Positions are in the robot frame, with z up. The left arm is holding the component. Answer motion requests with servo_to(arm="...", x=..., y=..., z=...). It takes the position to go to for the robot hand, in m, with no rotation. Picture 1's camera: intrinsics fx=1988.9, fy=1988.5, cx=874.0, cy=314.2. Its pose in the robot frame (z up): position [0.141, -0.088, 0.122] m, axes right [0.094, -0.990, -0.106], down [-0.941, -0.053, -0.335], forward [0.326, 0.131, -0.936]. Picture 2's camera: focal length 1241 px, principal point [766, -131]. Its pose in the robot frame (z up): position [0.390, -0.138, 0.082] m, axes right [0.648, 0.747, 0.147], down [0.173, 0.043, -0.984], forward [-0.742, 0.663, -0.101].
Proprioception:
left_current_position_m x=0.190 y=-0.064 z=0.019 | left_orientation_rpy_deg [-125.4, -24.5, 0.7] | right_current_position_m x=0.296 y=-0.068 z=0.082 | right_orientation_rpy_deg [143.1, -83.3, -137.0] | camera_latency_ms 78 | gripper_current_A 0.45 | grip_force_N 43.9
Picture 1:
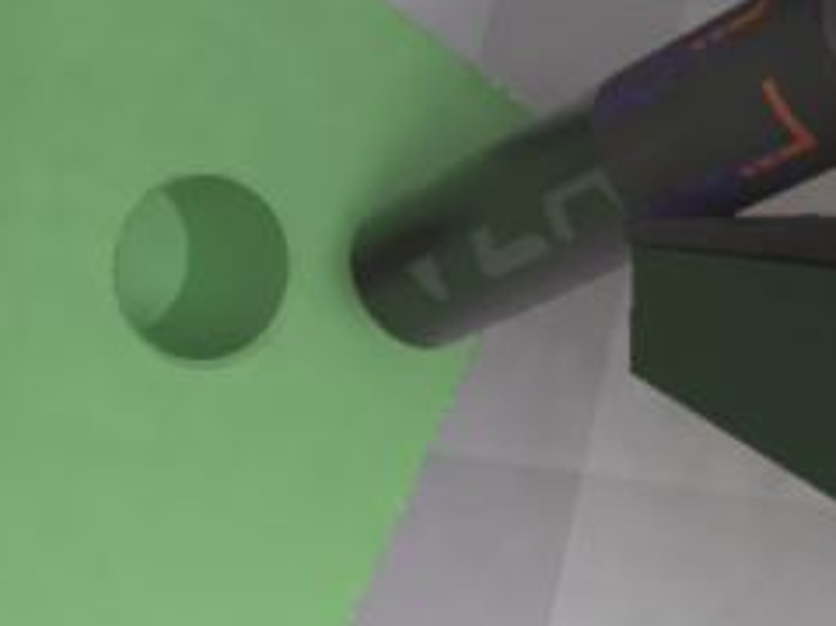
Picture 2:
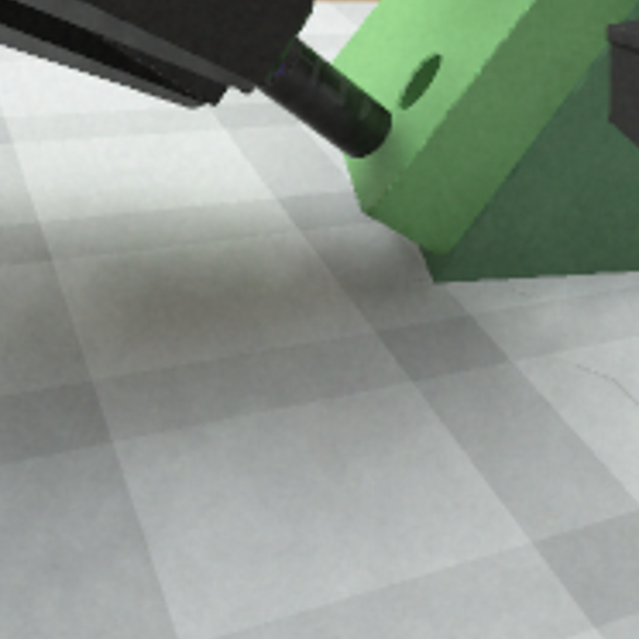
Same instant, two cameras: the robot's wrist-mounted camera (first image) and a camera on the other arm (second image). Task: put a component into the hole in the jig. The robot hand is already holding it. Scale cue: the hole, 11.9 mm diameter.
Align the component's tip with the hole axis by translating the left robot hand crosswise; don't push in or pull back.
servo_to(arm="left", x=0.186, y=-0.057, z=0.029)
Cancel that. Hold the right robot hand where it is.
servo_to(arm="right", x=0.296, y=-0.068, z=0.082)
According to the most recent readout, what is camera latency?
78 ms
